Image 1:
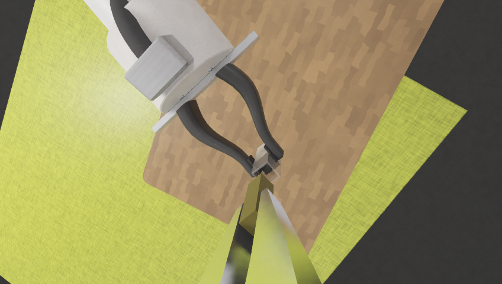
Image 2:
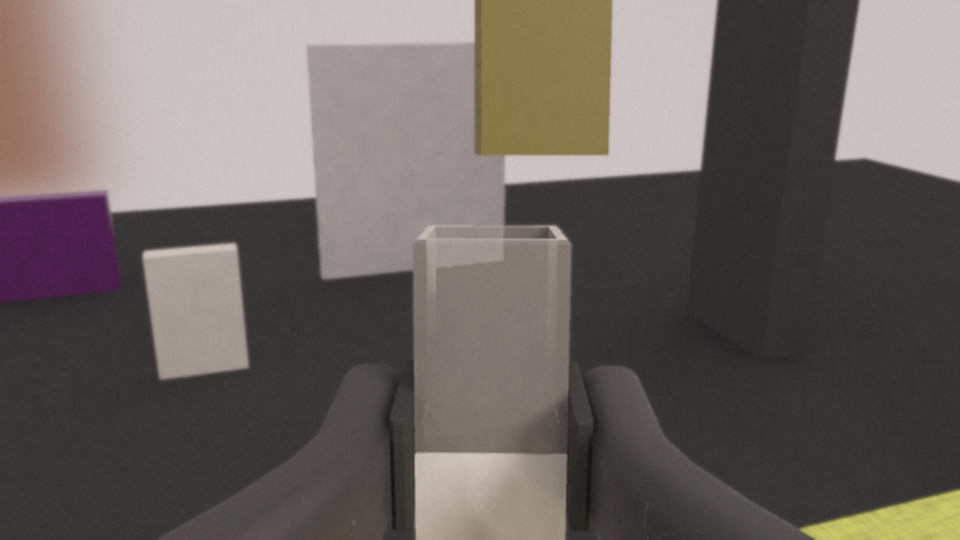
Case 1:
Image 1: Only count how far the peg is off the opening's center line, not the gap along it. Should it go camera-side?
Yes.
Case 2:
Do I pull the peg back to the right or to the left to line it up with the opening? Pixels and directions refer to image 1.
right
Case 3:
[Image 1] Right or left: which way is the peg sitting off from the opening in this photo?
left
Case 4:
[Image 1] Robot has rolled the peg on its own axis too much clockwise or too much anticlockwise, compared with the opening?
anticlockwise
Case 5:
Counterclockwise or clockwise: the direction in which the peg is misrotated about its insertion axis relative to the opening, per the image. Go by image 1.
counterclockwise
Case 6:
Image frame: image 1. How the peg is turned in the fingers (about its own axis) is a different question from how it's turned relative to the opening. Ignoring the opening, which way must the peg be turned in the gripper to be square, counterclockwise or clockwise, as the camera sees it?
It must be turned clockwise in the gripper.
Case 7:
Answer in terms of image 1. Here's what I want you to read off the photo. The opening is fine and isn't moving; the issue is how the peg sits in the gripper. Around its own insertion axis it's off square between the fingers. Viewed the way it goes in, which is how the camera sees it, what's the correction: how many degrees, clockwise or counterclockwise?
4.1 degrees clockwise
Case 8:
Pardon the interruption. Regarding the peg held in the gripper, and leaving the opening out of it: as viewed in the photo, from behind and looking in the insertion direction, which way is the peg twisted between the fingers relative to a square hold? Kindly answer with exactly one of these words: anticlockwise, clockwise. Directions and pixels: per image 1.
anticlockwise
